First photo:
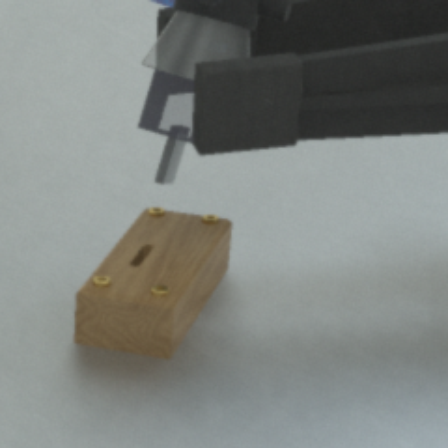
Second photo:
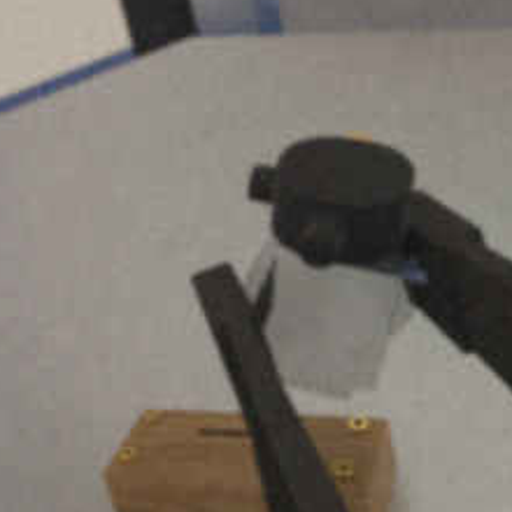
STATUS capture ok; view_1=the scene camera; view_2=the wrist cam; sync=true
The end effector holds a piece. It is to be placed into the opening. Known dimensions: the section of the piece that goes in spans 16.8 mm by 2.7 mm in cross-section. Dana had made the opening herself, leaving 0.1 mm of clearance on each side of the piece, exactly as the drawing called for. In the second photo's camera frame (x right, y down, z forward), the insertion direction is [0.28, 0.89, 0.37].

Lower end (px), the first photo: (163, 182)
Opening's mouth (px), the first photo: (141, 254)
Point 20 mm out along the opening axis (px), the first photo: (145, 187)
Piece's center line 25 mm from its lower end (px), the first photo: (189, 97)
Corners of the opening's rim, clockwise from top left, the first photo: (144, 243), (154, 245), (138, 266), (128, 265)
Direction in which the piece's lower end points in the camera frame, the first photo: [-0.25, 0.93, 0.28]
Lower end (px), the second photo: (315, 389)
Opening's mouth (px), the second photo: (229, 432)
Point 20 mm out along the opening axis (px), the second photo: (210, 365)
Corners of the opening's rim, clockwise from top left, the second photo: (200, 427), (262, 430), (258, 437), (196, 434)
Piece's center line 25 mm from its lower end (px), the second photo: (325, 310)
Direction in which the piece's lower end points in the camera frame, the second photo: [0.07, 0.78, 0.62]
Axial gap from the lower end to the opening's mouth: 13 mm
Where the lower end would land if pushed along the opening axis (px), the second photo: (325, 434)
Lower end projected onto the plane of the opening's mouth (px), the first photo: (161, 224)
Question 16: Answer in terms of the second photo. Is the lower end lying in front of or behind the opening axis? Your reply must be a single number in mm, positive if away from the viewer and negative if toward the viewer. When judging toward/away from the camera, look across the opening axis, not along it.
-9
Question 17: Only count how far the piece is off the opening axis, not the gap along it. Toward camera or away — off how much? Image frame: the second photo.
9 mm toward the camera.
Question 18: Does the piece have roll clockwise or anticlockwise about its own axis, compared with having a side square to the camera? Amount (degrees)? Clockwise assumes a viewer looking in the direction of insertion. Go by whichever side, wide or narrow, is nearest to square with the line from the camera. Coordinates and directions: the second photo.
8° clockwise
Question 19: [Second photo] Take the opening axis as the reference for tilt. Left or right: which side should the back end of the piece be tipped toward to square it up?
Left
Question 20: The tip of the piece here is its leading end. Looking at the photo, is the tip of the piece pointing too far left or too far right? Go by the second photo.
It's pointing too far left.
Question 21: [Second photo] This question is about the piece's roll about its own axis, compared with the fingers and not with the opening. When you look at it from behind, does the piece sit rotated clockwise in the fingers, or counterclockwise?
clockwise
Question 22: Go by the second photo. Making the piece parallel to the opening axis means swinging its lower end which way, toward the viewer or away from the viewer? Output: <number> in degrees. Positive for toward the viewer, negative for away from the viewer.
16
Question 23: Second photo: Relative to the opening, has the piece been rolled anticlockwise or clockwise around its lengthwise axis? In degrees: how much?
1° clockwise
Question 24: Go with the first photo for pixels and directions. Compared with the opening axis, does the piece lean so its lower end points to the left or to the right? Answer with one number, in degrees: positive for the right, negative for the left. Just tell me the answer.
-13
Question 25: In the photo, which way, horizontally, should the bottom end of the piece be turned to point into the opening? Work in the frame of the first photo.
Right
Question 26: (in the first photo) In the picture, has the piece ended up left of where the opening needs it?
No
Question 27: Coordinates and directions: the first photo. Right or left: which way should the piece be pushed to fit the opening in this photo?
It should be pushed to the left.
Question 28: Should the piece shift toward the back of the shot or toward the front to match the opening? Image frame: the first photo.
Toward the front
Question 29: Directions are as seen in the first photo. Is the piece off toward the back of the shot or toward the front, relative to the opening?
Toward the back
